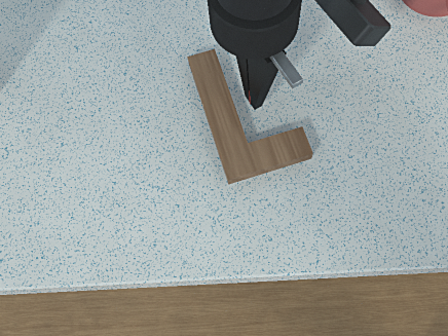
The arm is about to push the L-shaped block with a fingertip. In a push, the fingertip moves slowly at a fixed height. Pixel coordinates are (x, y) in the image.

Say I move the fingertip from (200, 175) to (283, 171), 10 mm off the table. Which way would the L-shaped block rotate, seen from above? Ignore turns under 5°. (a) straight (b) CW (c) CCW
c
